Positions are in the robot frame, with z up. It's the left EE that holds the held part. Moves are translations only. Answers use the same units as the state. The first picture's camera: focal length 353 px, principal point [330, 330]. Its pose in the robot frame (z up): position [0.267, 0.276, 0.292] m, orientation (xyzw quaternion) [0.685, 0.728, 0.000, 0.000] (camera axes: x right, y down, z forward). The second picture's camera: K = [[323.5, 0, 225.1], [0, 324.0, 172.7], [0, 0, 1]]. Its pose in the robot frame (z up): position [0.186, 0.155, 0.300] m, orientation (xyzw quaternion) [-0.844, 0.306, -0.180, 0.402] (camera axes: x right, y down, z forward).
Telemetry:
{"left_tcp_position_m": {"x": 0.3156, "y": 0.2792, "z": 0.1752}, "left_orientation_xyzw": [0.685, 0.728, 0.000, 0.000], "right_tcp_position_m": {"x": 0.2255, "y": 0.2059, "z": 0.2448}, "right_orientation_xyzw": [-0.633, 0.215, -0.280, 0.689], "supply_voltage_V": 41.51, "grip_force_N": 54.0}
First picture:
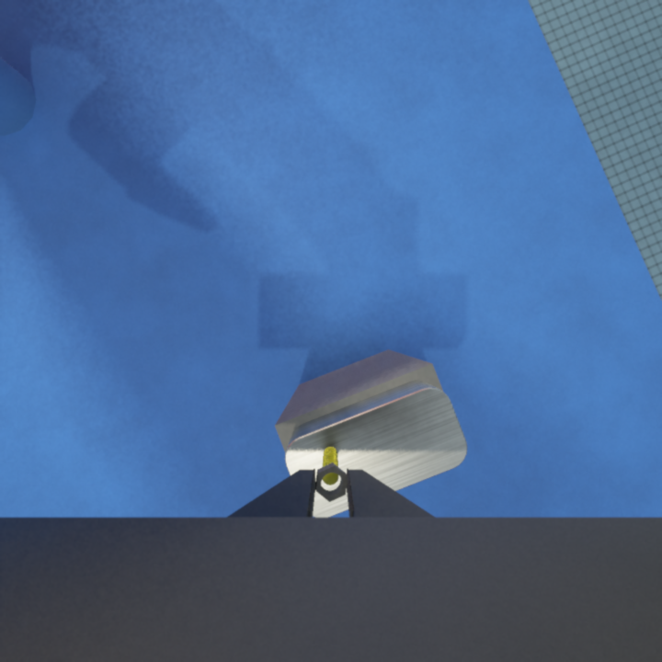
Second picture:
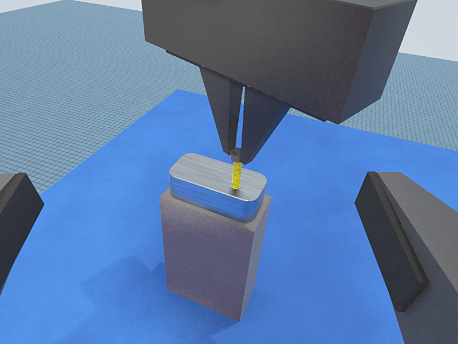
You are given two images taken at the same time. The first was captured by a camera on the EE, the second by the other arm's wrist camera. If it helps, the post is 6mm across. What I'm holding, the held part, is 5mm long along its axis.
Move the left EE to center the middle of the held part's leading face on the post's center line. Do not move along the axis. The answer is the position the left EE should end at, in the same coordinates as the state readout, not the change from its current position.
{"x": 0.3159, "y": 0.2792, "z": 0.1752}
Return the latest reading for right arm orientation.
[-0.633, 0.215, -0.280, 0.689]
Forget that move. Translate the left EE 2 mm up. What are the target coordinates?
{"x": 0.3156, "y": 0.2792, "z": 0.1772}
